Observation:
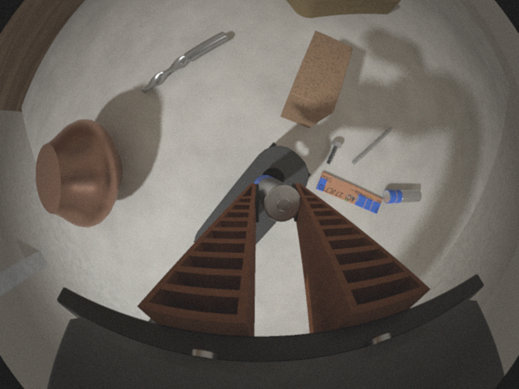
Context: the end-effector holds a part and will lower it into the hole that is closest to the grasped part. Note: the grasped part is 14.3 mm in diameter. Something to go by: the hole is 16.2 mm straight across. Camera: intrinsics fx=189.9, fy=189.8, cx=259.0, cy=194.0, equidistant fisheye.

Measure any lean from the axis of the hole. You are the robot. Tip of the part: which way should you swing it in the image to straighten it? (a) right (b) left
a
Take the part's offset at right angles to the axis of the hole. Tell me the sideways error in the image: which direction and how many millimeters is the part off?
Left, 5.9 mm
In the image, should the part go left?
No
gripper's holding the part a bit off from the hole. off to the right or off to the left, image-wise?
to the left
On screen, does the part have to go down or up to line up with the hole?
Up
